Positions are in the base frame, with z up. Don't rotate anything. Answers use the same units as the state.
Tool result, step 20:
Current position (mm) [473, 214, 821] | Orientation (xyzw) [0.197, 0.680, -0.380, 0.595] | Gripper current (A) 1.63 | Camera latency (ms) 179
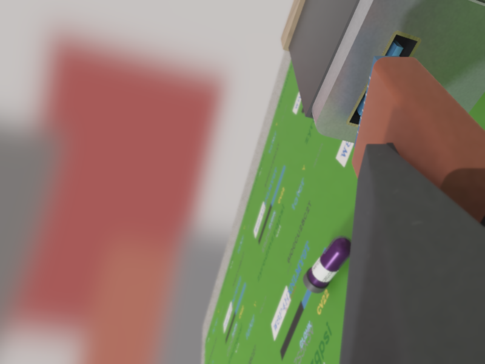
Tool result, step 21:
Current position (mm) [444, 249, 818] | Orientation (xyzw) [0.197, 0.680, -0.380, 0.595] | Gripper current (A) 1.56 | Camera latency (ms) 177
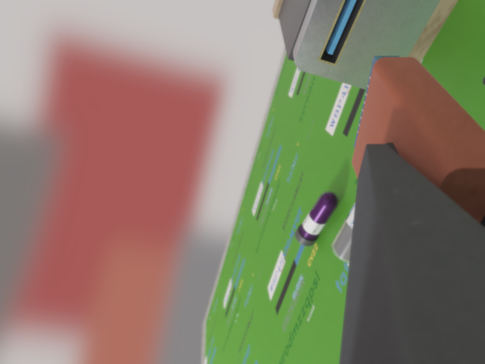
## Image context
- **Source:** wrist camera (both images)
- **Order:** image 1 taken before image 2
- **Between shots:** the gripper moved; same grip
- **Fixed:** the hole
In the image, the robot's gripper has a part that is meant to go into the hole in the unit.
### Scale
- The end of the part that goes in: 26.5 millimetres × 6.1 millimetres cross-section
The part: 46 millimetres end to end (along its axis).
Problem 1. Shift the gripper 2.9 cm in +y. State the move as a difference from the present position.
[0, 29, 0]
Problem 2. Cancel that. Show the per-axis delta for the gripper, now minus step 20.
[-29, 35, -3]
